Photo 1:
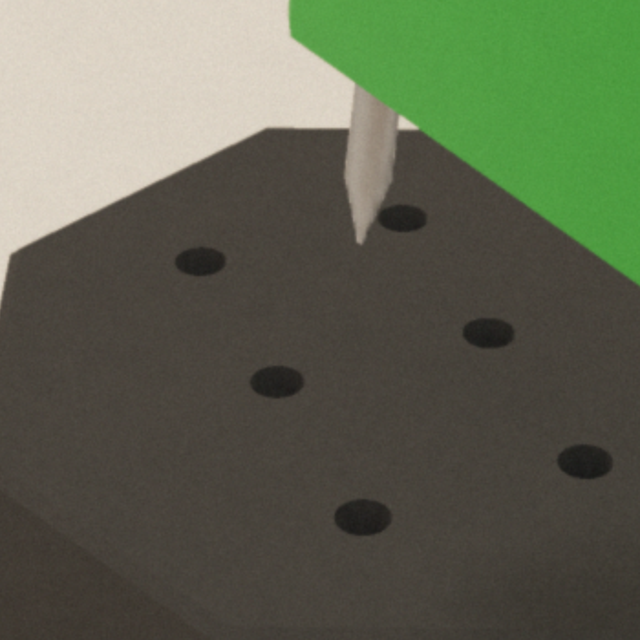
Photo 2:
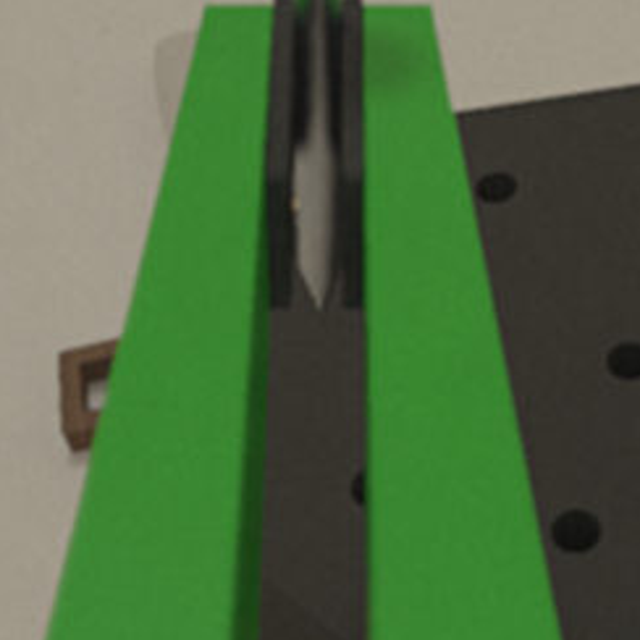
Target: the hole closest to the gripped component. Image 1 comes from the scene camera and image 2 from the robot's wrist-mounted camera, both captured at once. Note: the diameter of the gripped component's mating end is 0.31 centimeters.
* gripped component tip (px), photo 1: (360, 242)
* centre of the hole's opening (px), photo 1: (363, 517)
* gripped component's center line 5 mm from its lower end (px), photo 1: (368, 173)
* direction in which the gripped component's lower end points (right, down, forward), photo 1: [-0.12, 0.93, 0.35]
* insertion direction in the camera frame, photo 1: [-0.03, 0.86, 0.50]
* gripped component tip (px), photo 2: (321, 307)
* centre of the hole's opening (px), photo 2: (374, 487)
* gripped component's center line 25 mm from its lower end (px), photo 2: (318, 39)
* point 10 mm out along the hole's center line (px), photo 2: (352, 415)
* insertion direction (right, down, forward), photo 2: [0.18, 0.69, 0.70]
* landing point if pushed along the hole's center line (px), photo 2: (374, 481)
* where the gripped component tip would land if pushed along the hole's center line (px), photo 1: (357, 513)
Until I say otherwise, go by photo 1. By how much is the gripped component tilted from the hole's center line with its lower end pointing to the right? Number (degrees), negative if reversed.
-5.5
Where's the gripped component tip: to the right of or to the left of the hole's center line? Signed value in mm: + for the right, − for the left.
-0.4
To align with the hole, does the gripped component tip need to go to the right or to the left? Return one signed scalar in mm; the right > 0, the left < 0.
0.4
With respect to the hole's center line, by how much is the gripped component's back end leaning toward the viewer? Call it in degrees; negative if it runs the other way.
-9.3
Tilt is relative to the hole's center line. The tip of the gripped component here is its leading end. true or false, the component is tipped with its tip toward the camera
true
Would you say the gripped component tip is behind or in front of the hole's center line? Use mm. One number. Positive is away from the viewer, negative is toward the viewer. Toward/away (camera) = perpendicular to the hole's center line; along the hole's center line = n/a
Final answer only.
0.4
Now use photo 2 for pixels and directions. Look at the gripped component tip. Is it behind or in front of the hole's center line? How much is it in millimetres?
behind, 0.5 mm
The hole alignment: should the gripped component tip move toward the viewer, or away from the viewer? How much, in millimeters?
toward, 0.5 mm
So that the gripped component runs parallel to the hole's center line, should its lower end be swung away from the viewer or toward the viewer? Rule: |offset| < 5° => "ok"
ok
